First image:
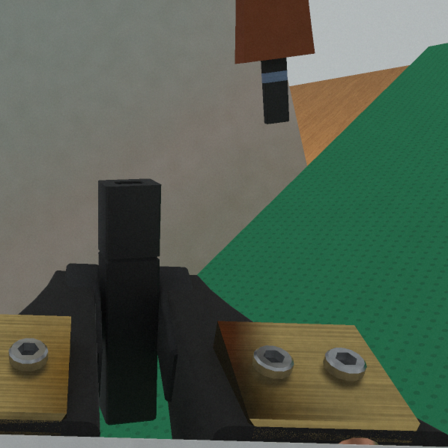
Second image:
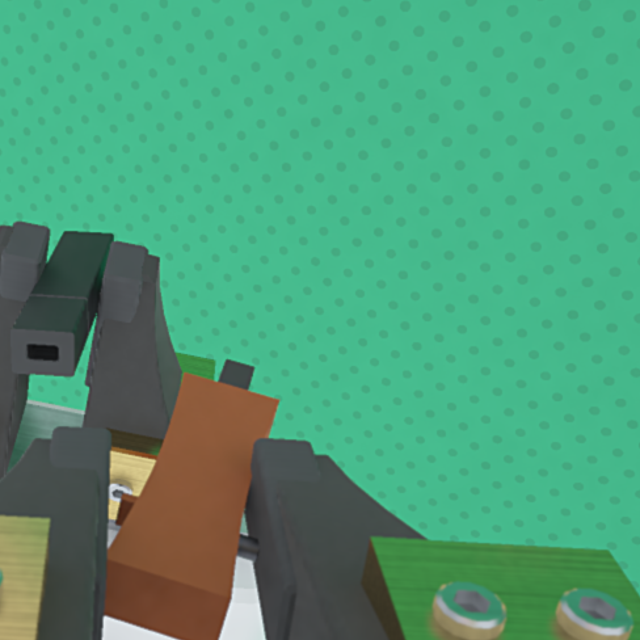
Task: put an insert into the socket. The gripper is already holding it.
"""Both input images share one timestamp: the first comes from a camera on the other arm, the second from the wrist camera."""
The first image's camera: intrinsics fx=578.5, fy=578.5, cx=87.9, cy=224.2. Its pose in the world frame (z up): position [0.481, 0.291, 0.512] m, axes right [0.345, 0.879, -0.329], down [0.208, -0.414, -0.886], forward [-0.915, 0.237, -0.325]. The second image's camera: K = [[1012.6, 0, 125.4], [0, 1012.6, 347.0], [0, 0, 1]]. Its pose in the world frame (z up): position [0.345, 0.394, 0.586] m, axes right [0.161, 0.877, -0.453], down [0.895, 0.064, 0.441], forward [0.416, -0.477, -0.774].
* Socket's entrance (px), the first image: (128, 182)
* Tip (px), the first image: (276, 122)
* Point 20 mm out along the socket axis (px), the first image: (130, 47)
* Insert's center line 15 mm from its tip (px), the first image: (272, 27)
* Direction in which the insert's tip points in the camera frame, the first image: [0.13, 0.96, 0.24]
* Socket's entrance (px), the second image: (42, 353)
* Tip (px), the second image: (239, 368)
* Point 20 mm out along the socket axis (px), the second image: (8, 429)
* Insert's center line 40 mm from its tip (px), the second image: (170, 571)
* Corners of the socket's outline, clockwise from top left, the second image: (26, 344), (57, 346), (58, 361), (27, 359)
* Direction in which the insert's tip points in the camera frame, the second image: [0.25, -0.42, 0.87]
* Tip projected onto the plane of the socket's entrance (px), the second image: (240, 338)
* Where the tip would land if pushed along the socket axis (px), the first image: (273, 173)
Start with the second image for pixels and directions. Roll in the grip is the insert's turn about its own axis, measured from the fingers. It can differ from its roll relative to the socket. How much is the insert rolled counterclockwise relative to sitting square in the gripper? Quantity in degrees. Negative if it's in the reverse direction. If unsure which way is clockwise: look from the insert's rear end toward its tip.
-7
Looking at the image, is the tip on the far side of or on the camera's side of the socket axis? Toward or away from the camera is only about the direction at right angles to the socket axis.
Camera's side
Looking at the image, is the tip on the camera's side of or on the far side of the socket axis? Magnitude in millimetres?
Camera's side, 9 mm
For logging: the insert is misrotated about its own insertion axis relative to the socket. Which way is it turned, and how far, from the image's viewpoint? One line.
clockwise 10 degrees
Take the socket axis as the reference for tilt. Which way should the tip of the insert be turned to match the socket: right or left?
Left
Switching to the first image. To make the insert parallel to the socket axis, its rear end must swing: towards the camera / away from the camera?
Away
